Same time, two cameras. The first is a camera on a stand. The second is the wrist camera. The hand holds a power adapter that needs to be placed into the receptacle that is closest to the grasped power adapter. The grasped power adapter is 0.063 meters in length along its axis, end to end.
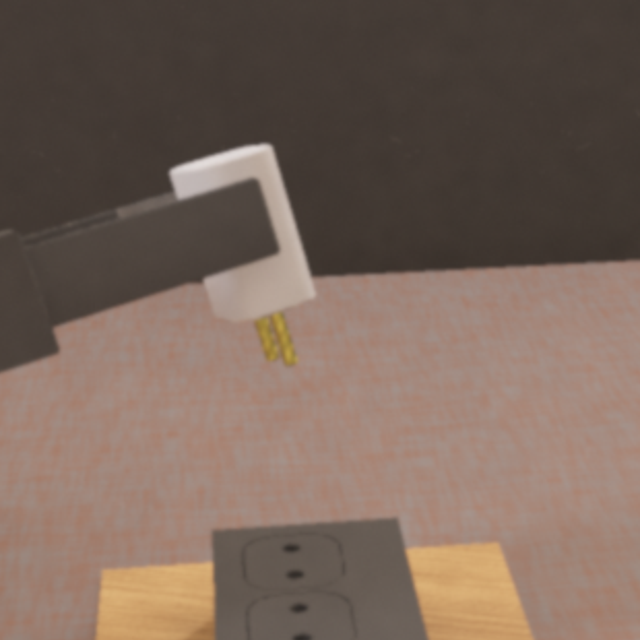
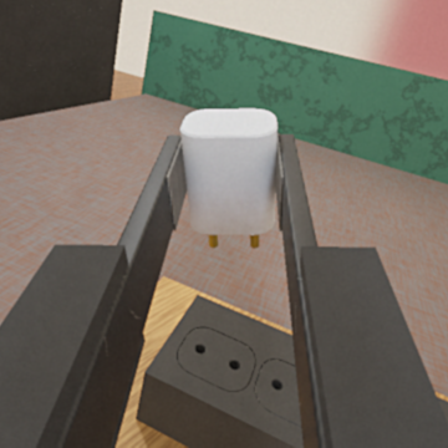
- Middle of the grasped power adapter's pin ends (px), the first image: [282, 362]
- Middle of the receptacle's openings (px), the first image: [293, 561]
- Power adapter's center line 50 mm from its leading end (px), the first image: [232, 200]
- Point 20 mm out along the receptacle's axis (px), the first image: [289, 503]
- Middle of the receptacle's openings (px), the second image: [217, 356]
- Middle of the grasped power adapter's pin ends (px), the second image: [234, 245]
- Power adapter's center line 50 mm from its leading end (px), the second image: [230, 150]
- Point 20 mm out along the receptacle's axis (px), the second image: [225, 326]
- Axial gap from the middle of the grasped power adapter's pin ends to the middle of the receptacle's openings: 64 mm
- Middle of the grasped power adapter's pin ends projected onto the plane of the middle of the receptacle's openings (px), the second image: [207, 351]
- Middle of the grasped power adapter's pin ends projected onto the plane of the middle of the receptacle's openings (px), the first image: [293, 552]
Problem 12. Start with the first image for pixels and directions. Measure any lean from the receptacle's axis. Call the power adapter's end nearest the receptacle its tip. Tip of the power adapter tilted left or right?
Right
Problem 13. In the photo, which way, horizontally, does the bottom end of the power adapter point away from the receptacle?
Right
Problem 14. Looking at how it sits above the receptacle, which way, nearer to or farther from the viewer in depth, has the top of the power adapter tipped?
Away from the viewer
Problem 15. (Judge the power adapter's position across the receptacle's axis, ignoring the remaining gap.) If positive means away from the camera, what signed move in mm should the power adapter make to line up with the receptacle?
-6 mm
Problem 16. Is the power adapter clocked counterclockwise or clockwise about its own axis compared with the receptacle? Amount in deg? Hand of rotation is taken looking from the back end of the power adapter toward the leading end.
Counterclockwise, 17°
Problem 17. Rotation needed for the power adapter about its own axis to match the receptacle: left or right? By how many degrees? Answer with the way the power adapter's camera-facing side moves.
Left, 17°
